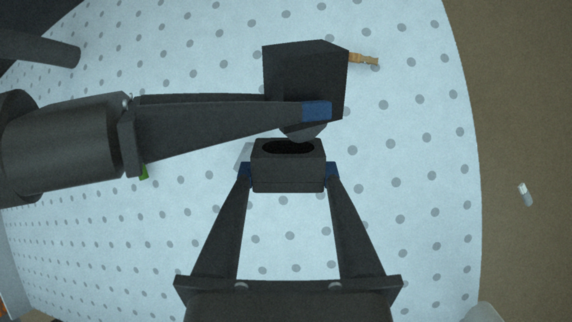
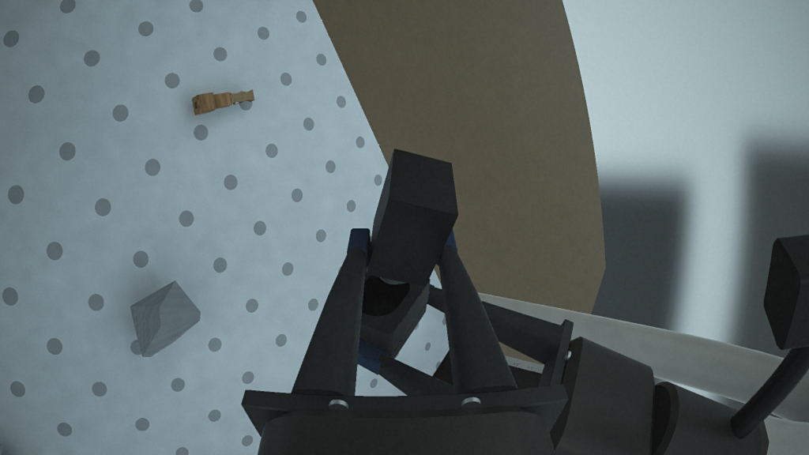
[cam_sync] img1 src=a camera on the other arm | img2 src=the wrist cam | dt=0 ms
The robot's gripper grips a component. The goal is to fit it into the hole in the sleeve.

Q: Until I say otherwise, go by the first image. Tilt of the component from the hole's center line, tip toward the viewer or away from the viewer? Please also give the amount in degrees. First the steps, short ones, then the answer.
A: If it were straight, the component would be seen about 70° from end-on
It's seen about 57° from end-on
Its back end leans 70 - 57 = 13° toward the viewer, so its tip points away from the viewer
Final answer: away, 13°
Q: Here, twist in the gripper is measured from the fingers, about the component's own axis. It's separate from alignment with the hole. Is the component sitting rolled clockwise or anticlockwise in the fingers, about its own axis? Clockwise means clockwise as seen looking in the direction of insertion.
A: clockwise
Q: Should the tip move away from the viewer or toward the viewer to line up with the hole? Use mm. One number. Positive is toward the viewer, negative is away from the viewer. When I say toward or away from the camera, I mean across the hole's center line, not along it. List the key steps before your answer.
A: The first image: tip at (302, 136), hole at (288, 146)
The second image: tip at (390, 271), hole at (382, 292)
Let g be the gap along the axis, d the offset away from the first image's camera, and s the offset to the right in the first image
s ≈ 9.1 mm
In the first image it looks 6.3 mm out along the axis: 0.92 g + 0.38 d - 0.01 s = 6.3
In the second image it looks 3.8 mm across the axis (right is positive): -0.87 d + 0.49 s = 3.8
Solving: g = 6.6 mm, d = 0.8 mm
Final answer: 0.8
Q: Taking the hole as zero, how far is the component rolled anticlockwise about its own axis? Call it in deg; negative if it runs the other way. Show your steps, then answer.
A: Across its tip, its midline runs from (290, 140) to (314, 133)
Matched to the hole, that would run from (289, 136) to (316, 136)
So it's rolled about 26° anticlockwise
Final answer: 26
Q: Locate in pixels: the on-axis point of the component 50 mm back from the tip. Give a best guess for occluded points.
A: (304, 58)
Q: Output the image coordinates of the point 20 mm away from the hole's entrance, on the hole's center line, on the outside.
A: (288, 116)
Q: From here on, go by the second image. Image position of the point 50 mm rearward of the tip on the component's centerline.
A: (419, 191)
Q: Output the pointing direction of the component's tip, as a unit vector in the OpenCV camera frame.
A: [-0.26, 0.73, 0.63]
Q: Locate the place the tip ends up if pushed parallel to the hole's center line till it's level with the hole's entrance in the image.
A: (390, 281)
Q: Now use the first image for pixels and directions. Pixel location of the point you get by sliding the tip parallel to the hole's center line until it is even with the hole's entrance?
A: (302, 146)
